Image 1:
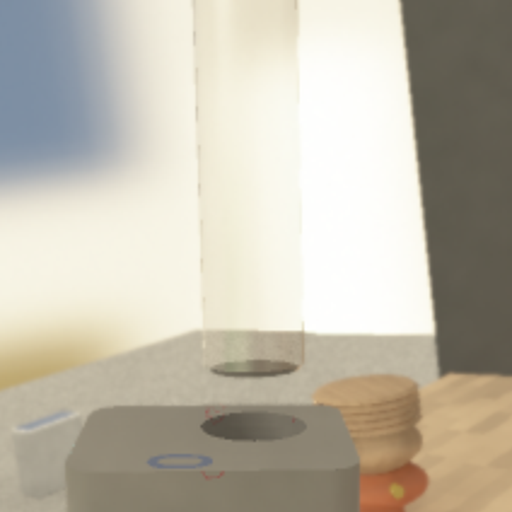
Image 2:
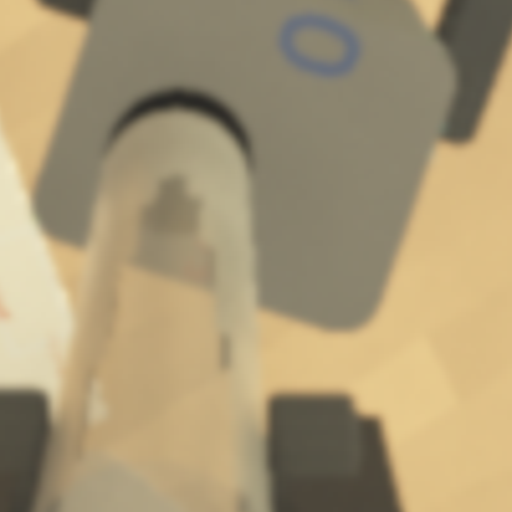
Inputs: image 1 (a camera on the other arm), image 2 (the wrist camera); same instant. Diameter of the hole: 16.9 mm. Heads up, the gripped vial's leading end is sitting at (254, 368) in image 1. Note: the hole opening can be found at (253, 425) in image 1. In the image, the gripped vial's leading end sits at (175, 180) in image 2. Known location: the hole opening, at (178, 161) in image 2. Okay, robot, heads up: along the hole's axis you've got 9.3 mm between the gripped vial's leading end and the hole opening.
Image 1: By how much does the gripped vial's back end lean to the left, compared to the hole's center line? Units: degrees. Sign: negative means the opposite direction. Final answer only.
1
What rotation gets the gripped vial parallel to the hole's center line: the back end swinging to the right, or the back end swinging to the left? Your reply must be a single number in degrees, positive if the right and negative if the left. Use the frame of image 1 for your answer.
1
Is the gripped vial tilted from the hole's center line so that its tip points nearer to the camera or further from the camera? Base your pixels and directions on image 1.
nearer
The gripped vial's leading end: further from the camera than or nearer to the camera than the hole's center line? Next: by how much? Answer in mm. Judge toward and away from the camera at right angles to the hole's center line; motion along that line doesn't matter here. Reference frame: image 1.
further, 0.1 mm
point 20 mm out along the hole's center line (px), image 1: (253, 301)
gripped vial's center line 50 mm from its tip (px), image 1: (246, 43)
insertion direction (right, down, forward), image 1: [0.01, 0.99, 0.16]
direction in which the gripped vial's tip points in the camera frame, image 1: [0.03, 0.99, 0.13]
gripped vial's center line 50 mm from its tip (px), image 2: (165, 330)
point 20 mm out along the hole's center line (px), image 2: (174, 203)
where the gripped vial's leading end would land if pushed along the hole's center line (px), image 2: (177, 162)
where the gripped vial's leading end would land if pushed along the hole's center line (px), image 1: (254, 425)
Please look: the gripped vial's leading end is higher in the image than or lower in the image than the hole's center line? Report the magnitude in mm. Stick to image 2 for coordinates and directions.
lower, 0.1 mm
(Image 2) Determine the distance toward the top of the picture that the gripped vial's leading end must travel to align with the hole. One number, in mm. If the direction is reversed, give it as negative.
0.1
